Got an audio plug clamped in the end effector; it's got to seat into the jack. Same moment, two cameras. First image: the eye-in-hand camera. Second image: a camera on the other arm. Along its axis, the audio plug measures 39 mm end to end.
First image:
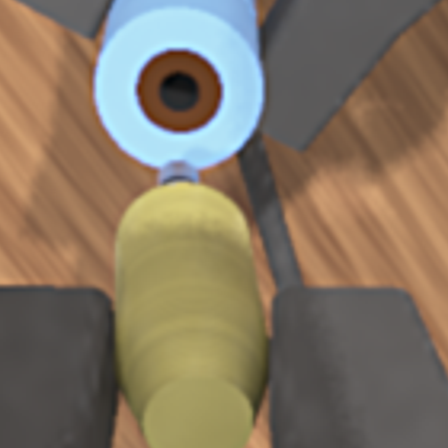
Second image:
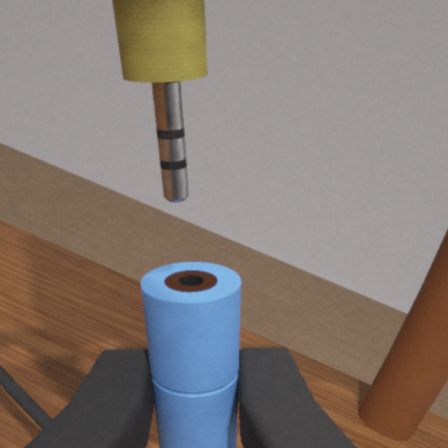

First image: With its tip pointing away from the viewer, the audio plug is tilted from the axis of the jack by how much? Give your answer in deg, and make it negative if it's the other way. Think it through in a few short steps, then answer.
If it were straight, the audio plug would be seen about 23° from end-on
It's seen about 21° from end-on
Its tail end leans 23 - 21 = 2° toward the viewer, so its tip points away from the viewer
Answer: 2
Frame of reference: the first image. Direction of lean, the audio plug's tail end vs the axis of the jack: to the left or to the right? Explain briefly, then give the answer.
Tip at (177, 176)
30 mm back along its center line: (192, 348)
If it were straight, that would be at (168, 361)
The difference has a component of 23.1 px to the right
At about 15.44 px/mm, that's 23.1 / 15.44 = 1.5 mm
Its tail end leans asin(1.5 / 30) = 3° that way, so its tip points to the left
Answer: right
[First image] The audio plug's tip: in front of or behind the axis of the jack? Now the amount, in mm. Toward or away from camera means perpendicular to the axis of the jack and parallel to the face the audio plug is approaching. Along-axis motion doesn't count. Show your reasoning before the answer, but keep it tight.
The first image: tip at (177, 176), jack at (179, 91)
The second image: tip at (176, 199), jack at (191, 280)
Let g be the gap along the axis, d the offset away from the first image's camera, and s the offset to the right in the first image
s ≈ 0.2 mm
In the first image it looks 6.9 mm out along the axis: 0.34 g + 0.94 d = 6.9
In the second image it looks 10.9 mm out along the axis: 0.92 g + 0.37 d - 0.14 s = 10.9
Solving: g = 10.4 mm, d = 3.6 mm
Answer: behind, 3.6 mm
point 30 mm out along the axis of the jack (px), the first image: (171, 240)
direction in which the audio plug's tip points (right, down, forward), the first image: [-0.10, -0.54, 0.83]
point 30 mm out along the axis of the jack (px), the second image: (179, 14)
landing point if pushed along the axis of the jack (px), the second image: (180, 272)
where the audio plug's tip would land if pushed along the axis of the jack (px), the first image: (179, 130)
